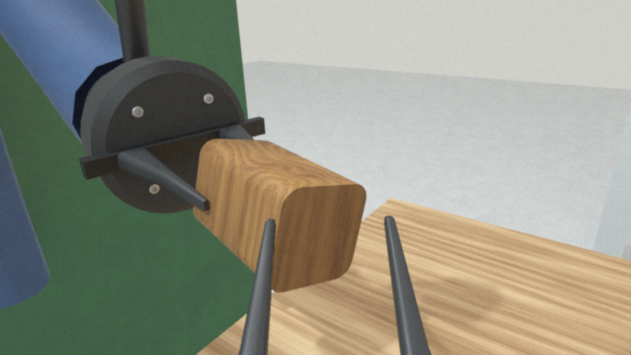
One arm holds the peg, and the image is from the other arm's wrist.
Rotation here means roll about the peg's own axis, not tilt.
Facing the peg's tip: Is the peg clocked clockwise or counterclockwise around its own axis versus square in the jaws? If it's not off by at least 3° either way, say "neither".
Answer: Clockwise
